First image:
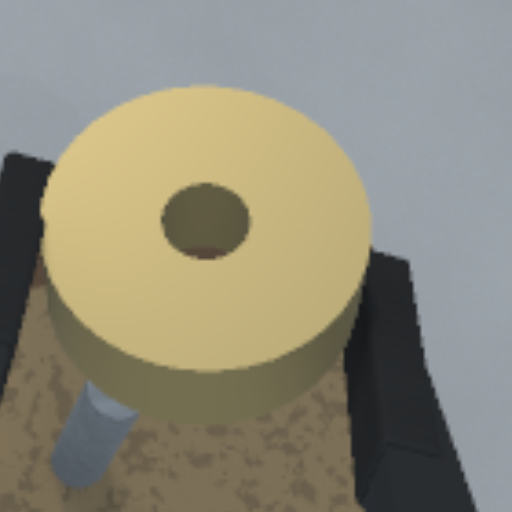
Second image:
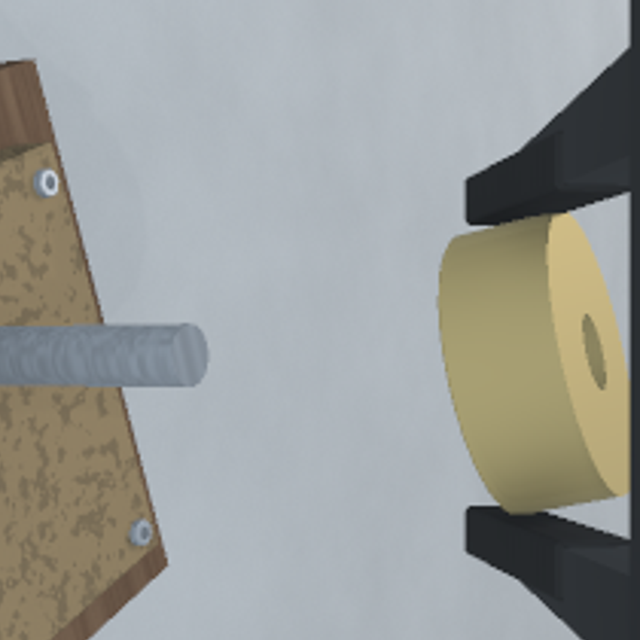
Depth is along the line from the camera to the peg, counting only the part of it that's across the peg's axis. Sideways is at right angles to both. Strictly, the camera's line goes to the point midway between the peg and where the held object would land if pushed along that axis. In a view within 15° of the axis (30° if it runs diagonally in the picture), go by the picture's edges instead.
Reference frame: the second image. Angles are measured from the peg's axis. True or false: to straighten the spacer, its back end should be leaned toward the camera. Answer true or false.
true

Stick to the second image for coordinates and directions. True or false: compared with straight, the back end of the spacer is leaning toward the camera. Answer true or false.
false

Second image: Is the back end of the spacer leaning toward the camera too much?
No

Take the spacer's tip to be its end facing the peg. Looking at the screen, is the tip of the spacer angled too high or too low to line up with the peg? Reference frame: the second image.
Too low

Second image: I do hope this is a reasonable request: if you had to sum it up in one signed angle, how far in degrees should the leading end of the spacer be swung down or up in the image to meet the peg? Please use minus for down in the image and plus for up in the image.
+12°

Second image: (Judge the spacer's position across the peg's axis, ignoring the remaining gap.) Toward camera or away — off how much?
1 mm toward the camera.

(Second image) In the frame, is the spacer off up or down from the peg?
down

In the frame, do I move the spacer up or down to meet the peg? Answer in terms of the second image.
up

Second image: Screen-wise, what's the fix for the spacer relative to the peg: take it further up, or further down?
Take it further up on the screen.
